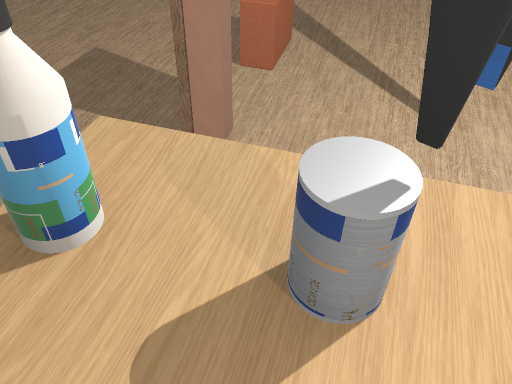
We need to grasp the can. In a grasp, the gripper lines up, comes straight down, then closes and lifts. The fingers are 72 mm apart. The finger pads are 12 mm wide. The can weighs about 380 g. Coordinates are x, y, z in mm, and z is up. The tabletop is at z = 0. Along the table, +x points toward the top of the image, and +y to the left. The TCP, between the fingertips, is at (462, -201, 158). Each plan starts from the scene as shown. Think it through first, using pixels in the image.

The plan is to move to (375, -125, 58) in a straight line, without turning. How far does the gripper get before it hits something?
Path of the gripper's tip: (459, 112) to (309, 364)
Height above the table: 158 mm to 58 mm
After 75 mm, a finger hits the can at (416, 199).
Answer: About 75 mm

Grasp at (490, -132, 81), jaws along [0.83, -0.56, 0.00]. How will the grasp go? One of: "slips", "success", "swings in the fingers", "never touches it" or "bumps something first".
Open fingertips: (279, 217) and (330, 160)
Their height above the table: 81 mm
Way in: clear.
The fingers overlap it by 29 mm from their tips.
They meet a corner or a slope.
That's too steep for friction to hold.
Answer: slips
